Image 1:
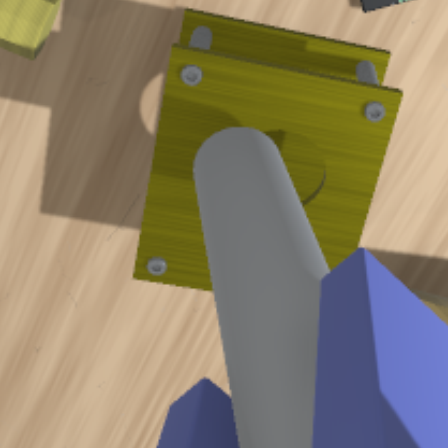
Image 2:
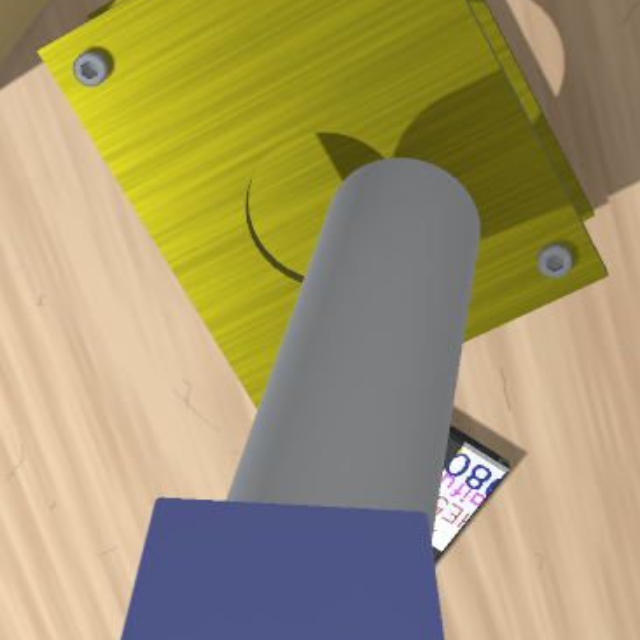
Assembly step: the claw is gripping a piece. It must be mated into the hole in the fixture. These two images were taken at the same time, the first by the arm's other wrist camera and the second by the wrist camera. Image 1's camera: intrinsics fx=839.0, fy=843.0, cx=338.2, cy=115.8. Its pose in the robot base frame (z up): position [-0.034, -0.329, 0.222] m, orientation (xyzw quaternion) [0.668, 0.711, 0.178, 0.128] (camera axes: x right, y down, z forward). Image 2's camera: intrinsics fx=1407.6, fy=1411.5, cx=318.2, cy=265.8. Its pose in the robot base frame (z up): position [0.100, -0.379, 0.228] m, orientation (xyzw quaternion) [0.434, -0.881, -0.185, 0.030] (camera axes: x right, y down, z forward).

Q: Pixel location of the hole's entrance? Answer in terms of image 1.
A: (279, 171)
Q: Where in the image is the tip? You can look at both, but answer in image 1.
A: (237, 168)
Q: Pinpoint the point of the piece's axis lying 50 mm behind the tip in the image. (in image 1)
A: (271, 282)
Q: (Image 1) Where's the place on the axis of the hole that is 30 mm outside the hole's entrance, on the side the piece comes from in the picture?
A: (278, 241)
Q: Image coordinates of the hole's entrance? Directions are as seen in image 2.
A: (325, 211)
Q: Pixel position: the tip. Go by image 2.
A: (403, 226)
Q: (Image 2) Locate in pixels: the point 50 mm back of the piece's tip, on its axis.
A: (342, 469)
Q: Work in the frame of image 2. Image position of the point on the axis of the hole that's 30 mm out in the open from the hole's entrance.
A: (299, 291)
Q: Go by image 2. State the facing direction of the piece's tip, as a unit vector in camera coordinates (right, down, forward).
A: [0.17, -0.51, 0.84]
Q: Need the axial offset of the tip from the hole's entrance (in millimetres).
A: 10 mm
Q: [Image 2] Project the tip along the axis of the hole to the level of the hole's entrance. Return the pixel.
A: (407, 203)
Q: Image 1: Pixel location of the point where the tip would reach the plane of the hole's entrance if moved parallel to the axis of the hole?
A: (240, 148)
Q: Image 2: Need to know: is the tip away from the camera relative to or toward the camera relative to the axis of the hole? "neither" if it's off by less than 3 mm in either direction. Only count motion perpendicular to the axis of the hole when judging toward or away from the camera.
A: Toward
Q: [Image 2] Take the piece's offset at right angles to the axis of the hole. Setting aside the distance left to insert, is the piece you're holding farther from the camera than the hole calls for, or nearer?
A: Nearer
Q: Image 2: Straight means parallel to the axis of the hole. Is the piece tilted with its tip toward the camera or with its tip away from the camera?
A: It's tilted 11° with its tip toward the camera.
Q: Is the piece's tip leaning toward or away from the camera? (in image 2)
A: It's leaning toward the camera.
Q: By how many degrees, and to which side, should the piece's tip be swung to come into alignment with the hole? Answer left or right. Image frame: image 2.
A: 2 degrees, left
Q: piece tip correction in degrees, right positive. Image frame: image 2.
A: -2
